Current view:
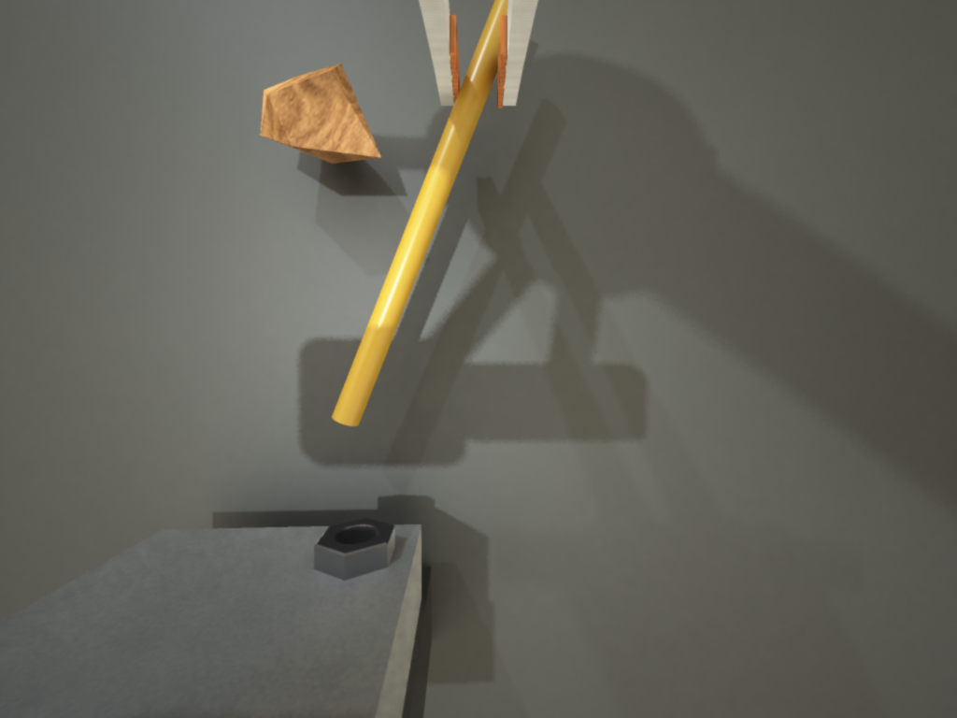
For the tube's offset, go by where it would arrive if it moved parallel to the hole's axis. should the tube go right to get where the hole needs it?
yes
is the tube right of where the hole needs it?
no
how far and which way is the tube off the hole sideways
2.8 mm left
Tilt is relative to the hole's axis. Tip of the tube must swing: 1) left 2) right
2
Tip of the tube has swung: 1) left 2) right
1
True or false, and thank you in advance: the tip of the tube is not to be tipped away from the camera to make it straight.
True
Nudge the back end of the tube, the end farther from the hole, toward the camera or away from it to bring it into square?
Away from it
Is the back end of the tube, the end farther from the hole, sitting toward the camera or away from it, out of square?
Toward the camera
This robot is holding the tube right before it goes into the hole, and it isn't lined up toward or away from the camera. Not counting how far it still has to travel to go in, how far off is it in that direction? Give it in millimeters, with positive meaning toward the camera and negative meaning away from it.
-16.8 mm
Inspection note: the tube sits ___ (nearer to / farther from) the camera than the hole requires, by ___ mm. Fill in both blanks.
Farther from, 16.8 mm
